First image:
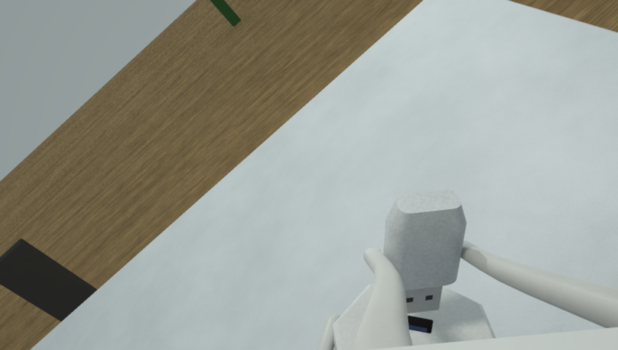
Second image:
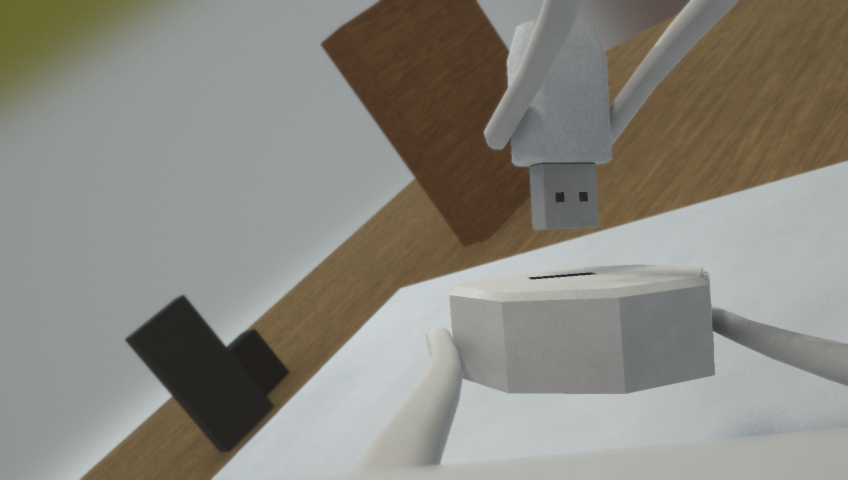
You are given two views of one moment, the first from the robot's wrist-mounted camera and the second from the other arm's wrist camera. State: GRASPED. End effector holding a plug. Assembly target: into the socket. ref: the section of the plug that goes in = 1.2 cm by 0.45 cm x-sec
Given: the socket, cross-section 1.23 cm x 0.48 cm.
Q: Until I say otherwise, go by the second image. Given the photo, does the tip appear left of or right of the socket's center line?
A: Right
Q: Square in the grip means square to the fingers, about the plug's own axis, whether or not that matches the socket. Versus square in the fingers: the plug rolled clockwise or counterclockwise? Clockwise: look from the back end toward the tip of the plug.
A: Counterclockwise
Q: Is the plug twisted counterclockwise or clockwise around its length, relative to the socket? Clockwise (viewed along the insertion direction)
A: Counterclockwise
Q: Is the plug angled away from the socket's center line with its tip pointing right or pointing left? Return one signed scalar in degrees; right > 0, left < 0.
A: -1
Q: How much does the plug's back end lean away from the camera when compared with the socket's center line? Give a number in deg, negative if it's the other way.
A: 3
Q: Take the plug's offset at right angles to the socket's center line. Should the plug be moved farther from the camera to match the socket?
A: Yes
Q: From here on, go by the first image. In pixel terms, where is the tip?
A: (415, 306)
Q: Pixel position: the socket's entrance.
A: (410, 322)
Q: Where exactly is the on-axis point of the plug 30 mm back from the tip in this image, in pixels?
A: (425, 224)
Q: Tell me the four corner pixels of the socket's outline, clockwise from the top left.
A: (390, 311), (433, 320), (431, 333), (387, 325)
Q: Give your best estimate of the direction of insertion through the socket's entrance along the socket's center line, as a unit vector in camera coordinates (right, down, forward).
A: [0.07, 0.78, 0.63]
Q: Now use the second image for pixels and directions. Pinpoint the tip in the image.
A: (565, 228)
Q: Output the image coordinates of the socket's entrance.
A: (561, 275)
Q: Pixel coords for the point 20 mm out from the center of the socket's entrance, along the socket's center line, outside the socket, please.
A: (554, 168)
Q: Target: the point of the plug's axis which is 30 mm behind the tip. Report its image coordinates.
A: (557, 66)
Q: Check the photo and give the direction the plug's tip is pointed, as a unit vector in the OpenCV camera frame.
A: [0.05, 1.00, -0.01]
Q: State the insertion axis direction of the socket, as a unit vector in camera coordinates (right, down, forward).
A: [0.08, 1.00, 0.04]
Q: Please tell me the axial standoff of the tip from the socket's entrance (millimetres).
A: 8.7 mm
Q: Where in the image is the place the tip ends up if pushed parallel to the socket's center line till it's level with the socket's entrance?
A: (569, 275)
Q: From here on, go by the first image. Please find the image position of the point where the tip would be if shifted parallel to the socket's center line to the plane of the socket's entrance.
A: (413, 326)
